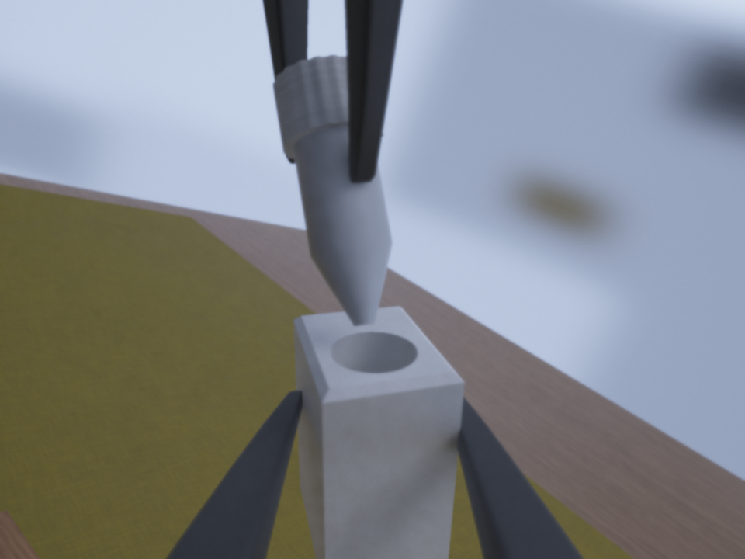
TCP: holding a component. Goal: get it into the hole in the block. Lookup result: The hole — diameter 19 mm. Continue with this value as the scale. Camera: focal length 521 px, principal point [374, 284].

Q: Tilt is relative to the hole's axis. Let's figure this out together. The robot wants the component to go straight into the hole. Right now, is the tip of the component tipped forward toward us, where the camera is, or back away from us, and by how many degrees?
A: Forward toward us, 27 degrees.
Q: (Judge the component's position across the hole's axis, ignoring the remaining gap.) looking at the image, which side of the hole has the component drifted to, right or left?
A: left
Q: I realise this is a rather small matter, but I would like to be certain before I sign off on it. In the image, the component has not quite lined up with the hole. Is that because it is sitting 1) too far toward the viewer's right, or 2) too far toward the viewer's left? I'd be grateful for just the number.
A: 2
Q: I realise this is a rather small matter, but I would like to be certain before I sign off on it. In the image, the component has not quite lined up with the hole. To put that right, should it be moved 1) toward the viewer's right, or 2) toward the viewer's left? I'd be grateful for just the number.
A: 1
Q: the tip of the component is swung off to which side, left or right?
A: right
